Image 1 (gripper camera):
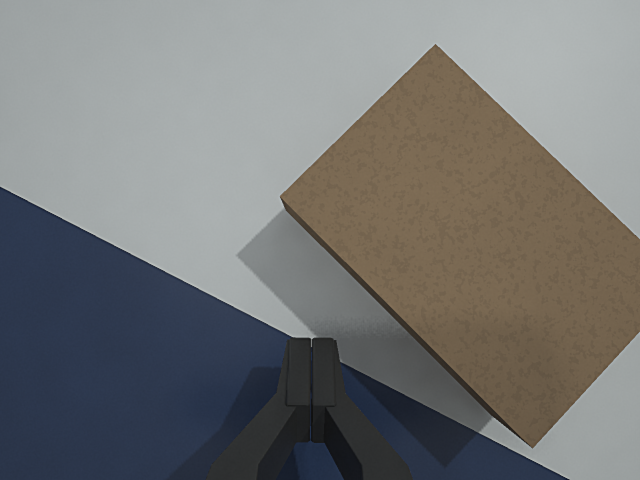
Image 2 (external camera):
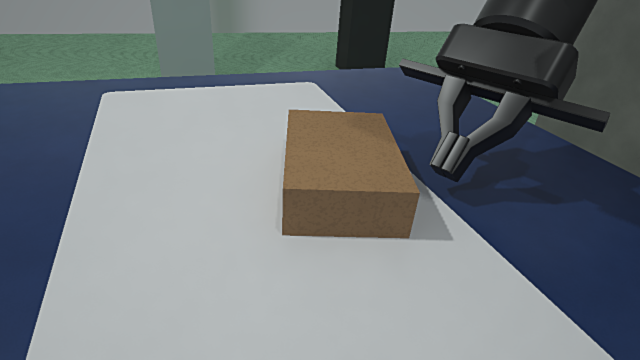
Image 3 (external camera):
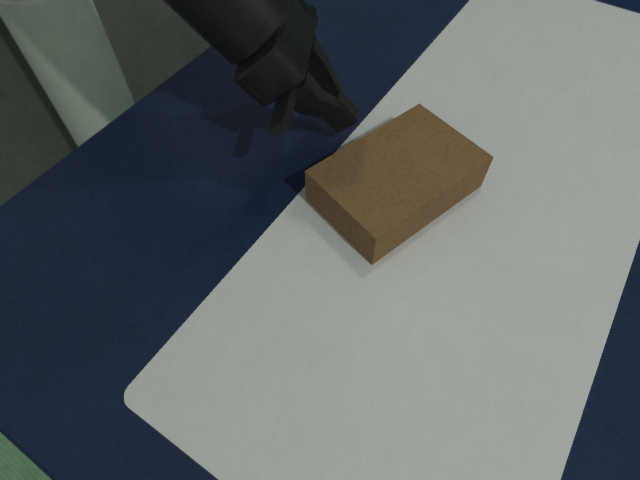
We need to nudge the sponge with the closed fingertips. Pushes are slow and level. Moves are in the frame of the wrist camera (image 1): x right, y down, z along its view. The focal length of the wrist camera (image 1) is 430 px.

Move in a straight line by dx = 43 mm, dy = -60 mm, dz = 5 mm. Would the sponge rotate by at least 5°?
Yes.

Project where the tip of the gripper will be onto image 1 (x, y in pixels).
(439, 177)

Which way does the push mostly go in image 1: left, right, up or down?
up

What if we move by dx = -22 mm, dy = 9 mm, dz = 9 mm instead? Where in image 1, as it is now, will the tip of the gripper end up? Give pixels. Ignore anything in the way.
(248, 374)

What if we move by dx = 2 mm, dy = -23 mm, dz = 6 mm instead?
(317, 284)

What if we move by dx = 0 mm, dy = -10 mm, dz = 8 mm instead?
(311, 320)

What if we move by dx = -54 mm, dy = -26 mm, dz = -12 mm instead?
(130, 282)
